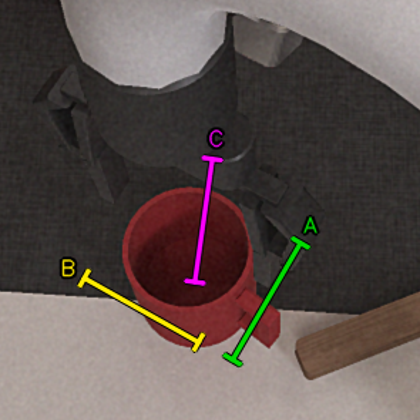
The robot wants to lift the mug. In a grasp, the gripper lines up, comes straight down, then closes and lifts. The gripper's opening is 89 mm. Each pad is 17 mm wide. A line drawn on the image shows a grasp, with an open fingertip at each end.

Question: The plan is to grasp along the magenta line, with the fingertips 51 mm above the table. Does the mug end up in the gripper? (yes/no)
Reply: yes
